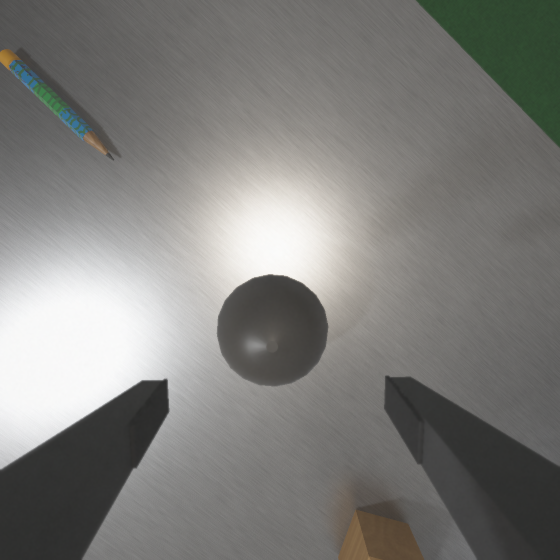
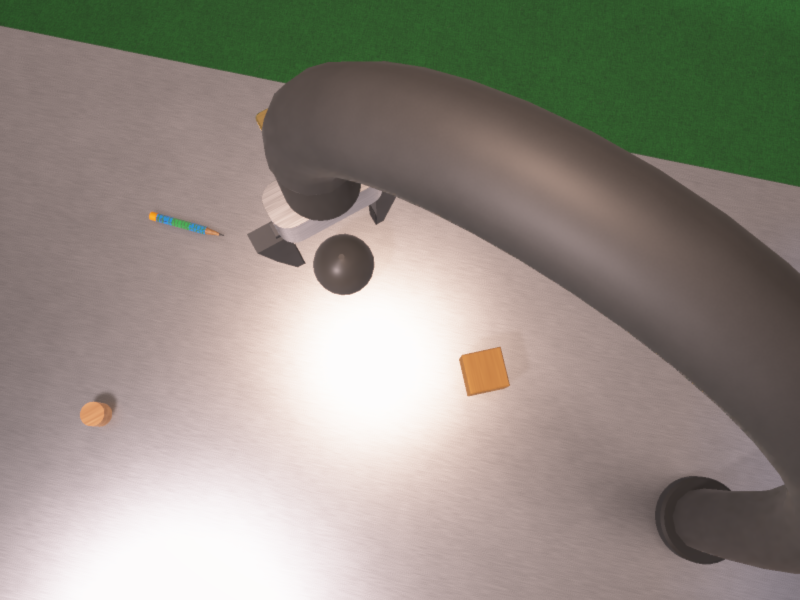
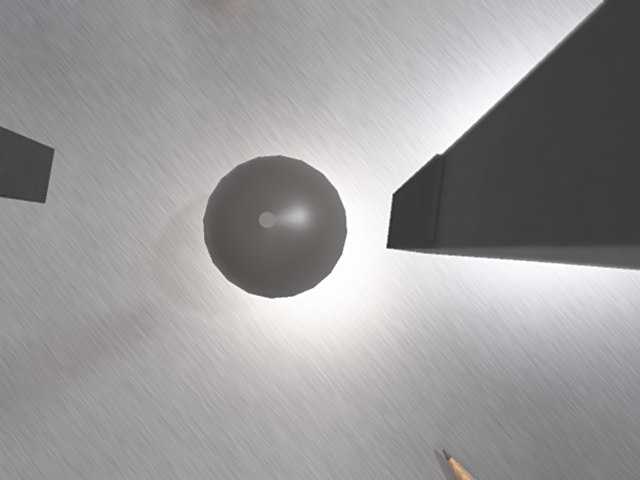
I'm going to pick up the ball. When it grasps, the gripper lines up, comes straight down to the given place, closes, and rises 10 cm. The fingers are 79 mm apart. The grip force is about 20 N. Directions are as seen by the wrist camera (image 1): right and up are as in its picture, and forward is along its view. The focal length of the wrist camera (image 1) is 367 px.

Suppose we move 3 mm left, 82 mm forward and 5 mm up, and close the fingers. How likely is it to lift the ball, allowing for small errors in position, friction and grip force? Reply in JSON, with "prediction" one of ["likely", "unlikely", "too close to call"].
{"prediction": "too close to call"}
